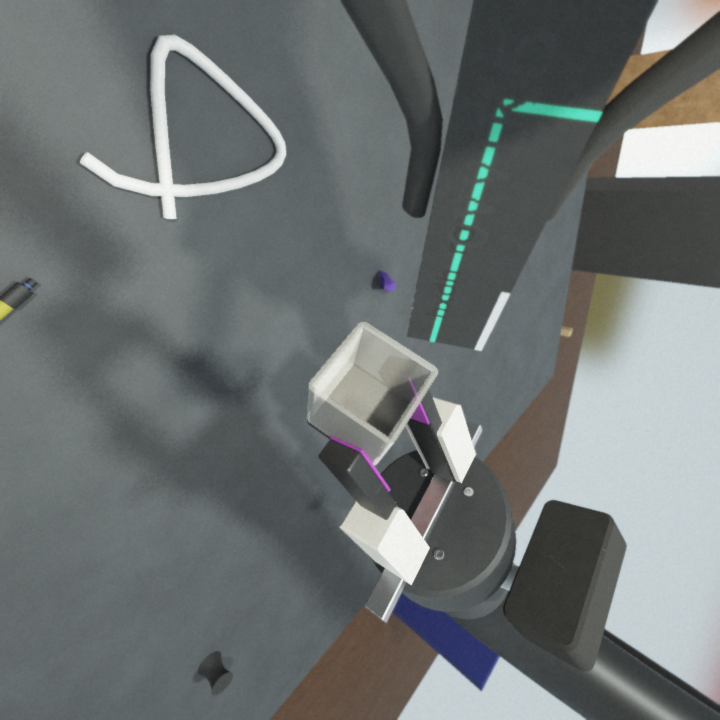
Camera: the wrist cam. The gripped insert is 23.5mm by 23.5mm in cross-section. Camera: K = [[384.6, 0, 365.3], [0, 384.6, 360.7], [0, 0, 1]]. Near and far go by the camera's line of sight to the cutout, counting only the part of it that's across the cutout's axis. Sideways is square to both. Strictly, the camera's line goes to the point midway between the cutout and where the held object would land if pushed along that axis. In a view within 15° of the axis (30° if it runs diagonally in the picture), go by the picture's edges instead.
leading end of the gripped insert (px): (447, 315)
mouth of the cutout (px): (375, 378)
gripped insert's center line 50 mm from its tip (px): (494, 169)
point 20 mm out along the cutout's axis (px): (389, 346)
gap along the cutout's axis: 7 mm
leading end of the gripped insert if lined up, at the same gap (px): (379, 368)
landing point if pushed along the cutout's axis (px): (440, 326)
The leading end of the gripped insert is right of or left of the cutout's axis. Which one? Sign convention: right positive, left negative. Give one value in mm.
11
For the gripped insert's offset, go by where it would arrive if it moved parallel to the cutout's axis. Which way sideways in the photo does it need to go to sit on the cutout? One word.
left
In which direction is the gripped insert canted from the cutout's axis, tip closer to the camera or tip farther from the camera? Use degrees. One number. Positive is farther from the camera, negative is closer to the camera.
-1
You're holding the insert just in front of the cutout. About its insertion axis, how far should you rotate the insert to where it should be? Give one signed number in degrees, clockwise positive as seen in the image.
+21°
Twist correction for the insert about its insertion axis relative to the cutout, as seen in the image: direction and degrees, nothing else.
clockwise 21°
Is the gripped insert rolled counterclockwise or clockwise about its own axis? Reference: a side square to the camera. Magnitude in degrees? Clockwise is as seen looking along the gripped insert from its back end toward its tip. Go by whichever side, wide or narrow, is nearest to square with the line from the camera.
counterclockwise, 8 degrees
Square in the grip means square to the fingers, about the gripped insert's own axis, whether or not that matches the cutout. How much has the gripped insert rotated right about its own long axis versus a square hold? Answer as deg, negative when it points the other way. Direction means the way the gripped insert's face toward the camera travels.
-11
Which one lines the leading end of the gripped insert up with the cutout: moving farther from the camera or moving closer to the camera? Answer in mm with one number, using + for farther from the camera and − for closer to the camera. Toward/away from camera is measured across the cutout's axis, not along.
-29
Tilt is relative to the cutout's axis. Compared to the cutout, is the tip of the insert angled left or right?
Right.
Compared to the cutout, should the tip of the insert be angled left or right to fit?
Left.
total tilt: 9 degrees
